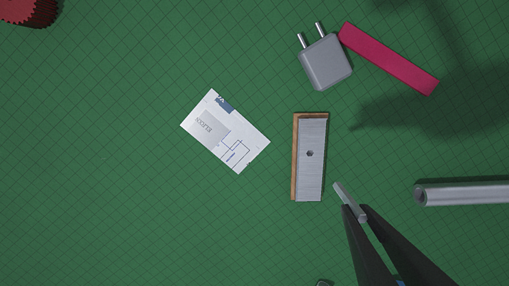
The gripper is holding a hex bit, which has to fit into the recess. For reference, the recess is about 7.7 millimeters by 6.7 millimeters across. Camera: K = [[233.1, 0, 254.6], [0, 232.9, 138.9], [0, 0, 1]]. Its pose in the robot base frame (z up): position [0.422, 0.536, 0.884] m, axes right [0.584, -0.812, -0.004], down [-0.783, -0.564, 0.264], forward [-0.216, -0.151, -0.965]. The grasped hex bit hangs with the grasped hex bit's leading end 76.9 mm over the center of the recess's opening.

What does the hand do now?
Swing the hex bit's back end 3° left and 3° up in the image, pivoting on its tip. Shift the hex bit 2.1 mm left and 1.6 mm down in the image. Then guide it straight in.
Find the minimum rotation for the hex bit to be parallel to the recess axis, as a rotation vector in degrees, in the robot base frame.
[-4, 1, 0]
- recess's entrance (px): (310, 153)
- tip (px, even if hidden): (336, 185)
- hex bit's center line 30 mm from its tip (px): (355, 209)
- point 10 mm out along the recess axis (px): (312, 156)
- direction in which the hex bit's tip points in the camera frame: [-0.04, -0.31, 0.95]
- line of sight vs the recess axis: 23°
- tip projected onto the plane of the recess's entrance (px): (312, 151)
